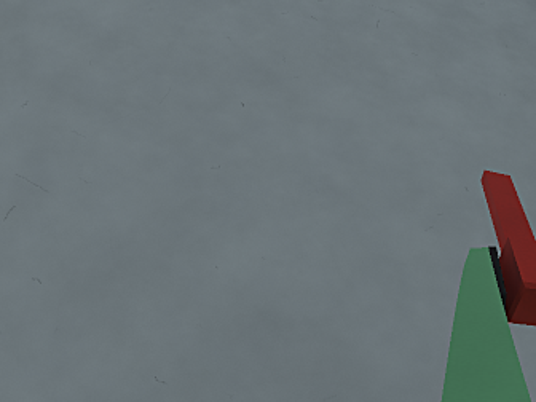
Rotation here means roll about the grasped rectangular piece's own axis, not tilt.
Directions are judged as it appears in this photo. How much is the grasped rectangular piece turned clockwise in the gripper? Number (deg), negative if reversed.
16.6
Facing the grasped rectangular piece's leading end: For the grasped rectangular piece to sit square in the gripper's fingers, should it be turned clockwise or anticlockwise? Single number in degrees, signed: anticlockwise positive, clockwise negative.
-16.6
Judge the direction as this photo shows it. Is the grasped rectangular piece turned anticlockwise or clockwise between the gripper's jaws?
Clockwise
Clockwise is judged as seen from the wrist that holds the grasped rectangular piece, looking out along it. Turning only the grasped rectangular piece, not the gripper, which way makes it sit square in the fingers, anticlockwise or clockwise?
Anticlockwise
